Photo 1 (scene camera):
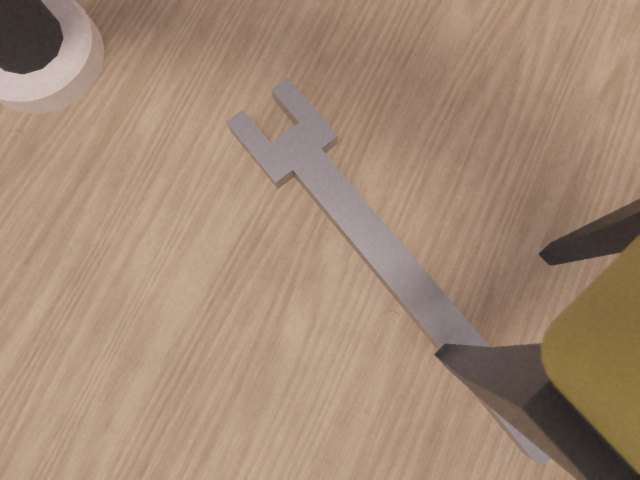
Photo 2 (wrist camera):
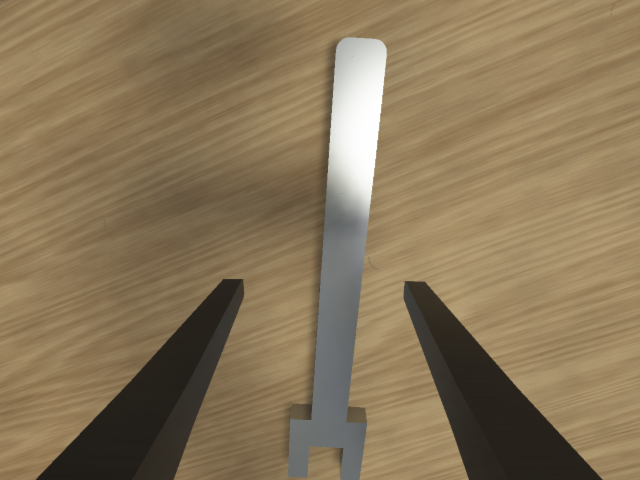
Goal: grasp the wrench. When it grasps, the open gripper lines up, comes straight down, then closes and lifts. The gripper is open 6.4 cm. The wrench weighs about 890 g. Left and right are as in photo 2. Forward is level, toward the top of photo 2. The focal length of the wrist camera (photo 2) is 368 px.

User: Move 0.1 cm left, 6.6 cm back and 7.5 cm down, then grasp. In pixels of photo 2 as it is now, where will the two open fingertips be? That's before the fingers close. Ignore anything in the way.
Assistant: (274, 323) and (372, 324)

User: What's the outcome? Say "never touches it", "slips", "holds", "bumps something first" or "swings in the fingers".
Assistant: holds
